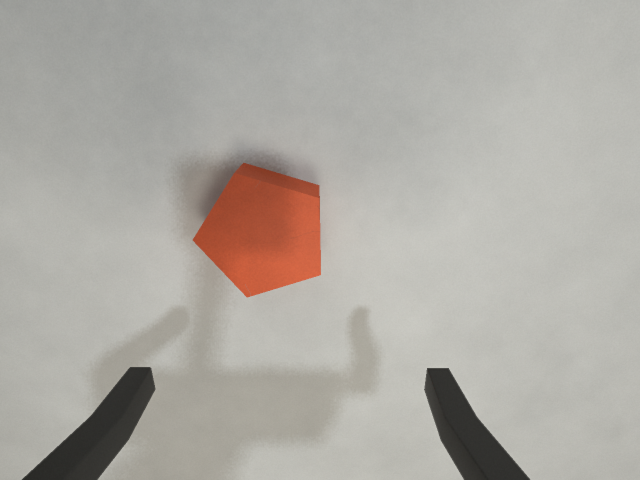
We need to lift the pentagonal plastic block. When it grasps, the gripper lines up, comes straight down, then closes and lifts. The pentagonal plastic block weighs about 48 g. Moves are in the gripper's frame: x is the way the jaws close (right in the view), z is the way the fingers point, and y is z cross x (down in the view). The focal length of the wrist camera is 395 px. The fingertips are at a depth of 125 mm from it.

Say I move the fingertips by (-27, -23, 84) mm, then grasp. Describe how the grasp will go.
It's held firmly, and lifts cleanly.
